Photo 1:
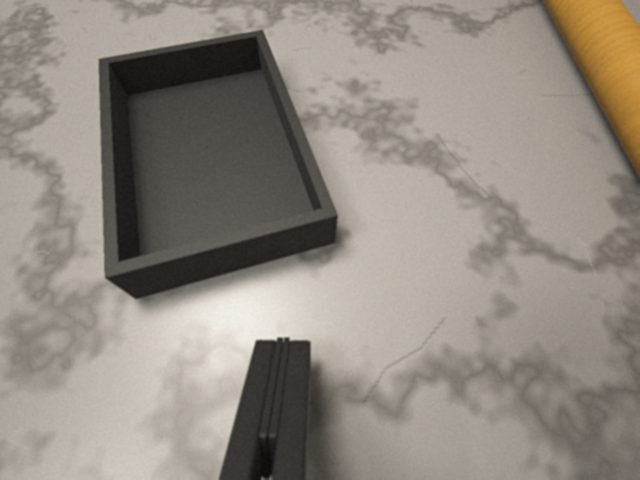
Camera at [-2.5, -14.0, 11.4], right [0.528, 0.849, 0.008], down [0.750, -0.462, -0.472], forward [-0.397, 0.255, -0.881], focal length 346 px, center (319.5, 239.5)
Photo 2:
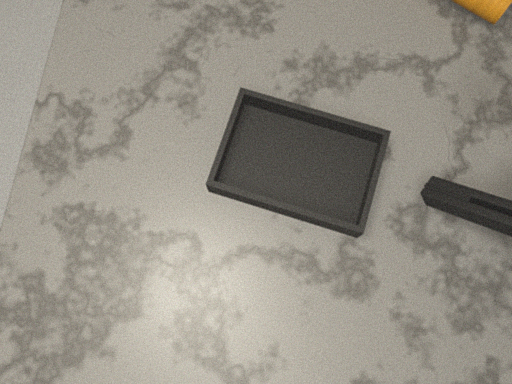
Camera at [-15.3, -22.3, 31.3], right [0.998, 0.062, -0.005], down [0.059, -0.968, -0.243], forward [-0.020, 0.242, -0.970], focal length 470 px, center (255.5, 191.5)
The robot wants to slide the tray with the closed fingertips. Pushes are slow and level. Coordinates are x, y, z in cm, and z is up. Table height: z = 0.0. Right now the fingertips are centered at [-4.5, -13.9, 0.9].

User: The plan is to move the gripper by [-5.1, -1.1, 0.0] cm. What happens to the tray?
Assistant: It slides, and turns clockwise by about 10° (seen from above).
